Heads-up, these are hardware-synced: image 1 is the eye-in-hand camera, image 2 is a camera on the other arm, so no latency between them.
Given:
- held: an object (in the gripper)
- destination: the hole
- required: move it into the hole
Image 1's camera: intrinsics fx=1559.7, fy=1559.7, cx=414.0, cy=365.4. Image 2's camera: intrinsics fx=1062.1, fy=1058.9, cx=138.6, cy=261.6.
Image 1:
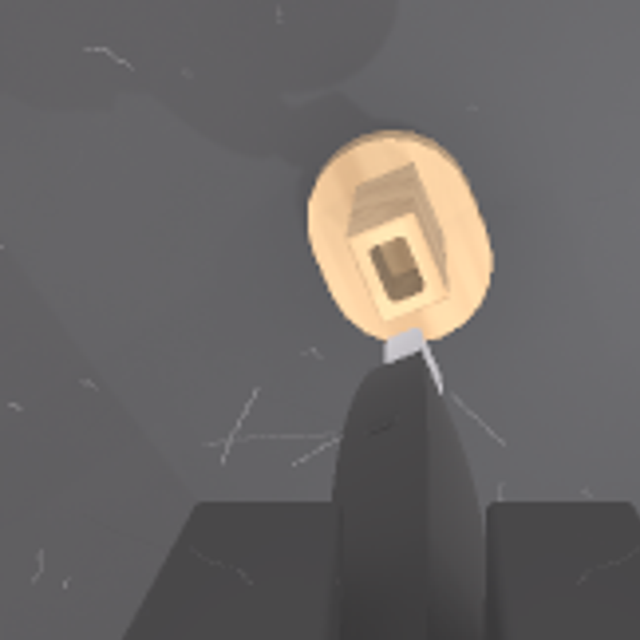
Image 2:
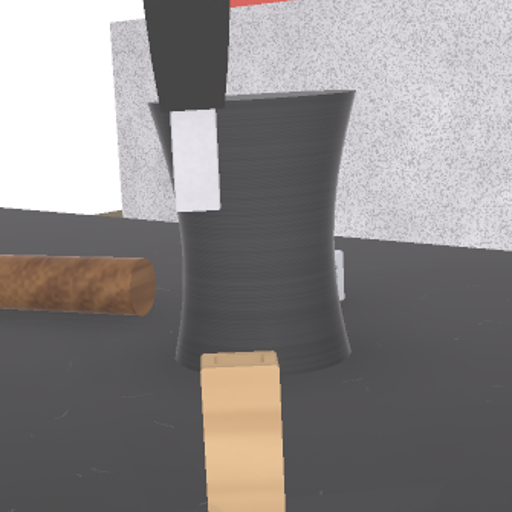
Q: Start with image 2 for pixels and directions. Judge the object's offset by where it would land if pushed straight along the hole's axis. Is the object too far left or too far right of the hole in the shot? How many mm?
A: Left, 5 mm
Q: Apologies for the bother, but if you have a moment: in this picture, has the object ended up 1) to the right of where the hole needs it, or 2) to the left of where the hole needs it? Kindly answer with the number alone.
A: 2
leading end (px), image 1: (413, 359)
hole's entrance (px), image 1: (397, 269)
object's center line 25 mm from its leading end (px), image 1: (413, 437)
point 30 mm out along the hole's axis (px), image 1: (394, 338)
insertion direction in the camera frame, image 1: [0.00, -0.28, 0.96]
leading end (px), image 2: (198, 209)
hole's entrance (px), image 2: (239, 359)
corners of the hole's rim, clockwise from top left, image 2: (214, 356), (263, 353), (264, 362), (214, 364)
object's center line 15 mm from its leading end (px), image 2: (192, 104)
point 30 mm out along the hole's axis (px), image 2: (229, 155)
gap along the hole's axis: 23 mm
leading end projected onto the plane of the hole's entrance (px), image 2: (206, 360)
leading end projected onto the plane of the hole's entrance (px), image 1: (413, 305)
